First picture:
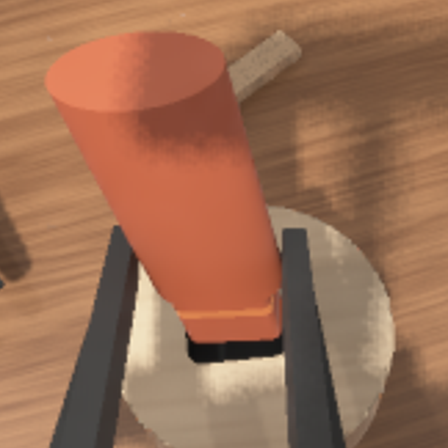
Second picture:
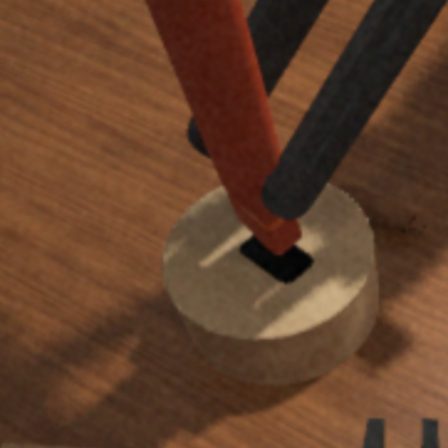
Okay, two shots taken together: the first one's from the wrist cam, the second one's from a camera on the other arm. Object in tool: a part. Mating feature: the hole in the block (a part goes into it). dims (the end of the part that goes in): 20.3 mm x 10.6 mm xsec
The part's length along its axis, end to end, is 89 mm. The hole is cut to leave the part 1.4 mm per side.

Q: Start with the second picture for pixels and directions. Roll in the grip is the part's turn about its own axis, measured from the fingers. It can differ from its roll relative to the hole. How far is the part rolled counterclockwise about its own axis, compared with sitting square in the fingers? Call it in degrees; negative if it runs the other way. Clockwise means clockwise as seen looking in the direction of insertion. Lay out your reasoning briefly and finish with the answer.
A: Across its leading end, its midline runs from (256, 236) to (283, 216)
Square in the fingers, that would run from (256, 236) to (282, 216)
So it's rolled about 1° clockwise
So: -1
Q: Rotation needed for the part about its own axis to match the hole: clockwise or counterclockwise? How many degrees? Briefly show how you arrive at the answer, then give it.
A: Across its leading end, its midline runs from (256, 236) to (283, 216)
Matched to the hole, that would run from (257, 237) to (281, 215)
So it's rolled about 7° clockwise
So: counterclockwise, 7 degrees
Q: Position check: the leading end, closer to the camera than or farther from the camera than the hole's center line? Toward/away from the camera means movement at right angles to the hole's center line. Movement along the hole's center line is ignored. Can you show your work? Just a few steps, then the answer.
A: The second picture: leading end at (269, 226), hole at (276, 254)
The first picture: leading end at (236, 320), hole at (235, 333)
Let g be the gap along the axis, d the offset away from the second picture's camera, and s the offset to the right in the second picture
s ≈ 0.4 mm
In the second picture it looks 8.5 mm out along the axis: 0.64 g + 0.77 d = 8.5
In the first picture it looks 2.8 mm out along the axis: 0.31 g - 0.57 d - 0.76 s = 2.8
Solving: g = 12.0 mm, d = 1.1 mm
So: farther
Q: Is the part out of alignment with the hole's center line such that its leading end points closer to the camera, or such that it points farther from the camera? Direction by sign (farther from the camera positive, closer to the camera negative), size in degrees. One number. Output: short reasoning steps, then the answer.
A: If it were straight, the part would be seen about 42° from end-on
It's seen about 34° from end-on
Its tail end leans 42 - 34 = 8° closer to the camera, so its leading end points farther from the camera
So: 8
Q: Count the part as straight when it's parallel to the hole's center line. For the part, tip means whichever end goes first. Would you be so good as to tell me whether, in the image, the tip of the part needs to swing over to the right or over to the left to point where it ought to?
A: It needs to swing 2° over to the left.
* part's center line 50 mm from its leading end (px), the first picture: (188, 206)
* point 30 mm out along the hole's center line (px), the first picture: (227, 287)
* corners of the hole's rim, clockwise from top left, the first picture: (183, 311), (282, 300), (289, 355), (188, 365)
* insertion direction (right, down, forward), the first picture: [0.05, 0.50, 0.86]
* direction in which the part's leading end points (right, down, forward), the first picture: [0.16, 0.57, 0.80]
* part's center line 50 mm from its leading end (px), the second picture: (228, 107)
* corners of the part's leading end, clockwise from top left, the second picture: (235, 216), (262, 196), (304, 236), (277, 257)
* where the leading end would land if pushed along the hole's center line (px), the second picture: (277, 252)
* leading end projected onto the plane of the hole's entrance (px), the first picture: (239, 336)
